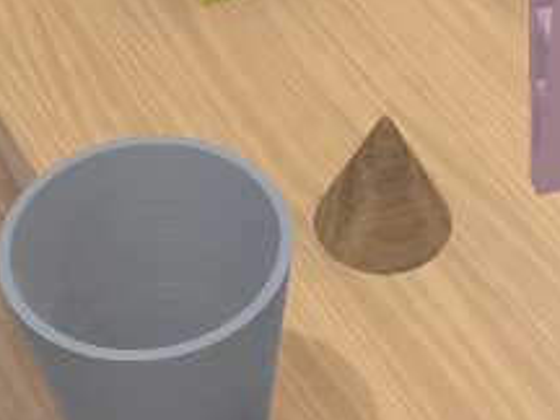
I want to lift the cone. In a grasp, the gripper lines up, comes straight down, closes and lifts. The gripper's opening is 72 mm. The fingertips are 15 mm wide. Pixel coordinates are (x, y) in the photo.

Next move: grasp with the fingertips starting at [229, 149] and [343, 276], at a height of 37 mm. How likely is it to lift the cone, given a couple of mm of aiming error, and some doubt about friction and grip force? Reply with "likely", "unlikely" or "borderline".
unlikely
